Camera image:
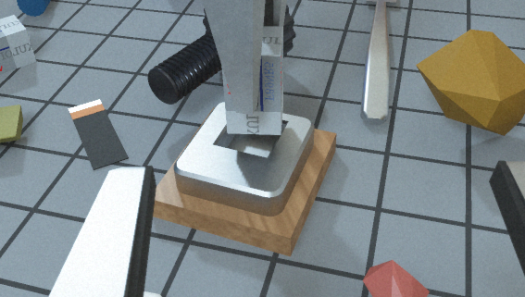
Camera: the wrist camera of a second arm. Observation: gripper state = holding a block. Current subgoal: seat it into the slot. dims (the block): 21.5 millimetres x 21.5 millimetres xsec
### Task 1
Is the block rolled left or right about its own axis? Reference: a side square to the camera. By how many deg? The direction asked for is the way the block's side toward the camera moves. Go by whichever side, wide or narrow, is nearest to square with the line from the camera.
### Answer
6° left
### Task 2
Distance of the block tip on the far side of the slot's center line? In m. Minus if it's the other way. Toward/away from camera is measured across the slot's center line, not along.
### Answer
0.0010
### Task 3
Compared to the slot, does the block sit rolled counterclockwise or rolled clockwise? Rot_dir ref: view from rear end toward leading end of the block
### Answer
Counterclockwise
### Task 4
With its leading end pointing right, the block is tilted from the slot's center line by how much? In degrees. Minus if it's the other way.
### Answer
0
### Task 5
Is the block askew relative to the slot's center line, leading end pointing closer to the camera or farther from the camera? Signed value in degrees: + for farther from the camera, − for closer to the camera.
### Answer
0
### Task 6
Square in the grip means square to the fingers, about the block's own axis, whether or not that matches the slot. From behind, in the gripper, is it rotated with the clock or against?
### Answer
against
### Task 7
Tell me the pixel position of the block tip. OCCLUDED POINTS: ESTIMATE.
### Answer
[256, 118]
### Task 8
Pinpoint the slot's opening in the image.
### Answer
[251, 132]
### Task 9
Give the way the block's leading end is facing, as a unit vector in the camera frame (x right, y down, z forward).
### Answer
[0.04, 0.79, 0.62]
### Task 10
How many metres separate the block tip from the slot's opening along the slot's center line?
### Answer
0.0069 m
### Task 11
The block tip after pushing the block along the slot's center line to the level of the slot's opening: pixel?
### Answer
[256, 131]
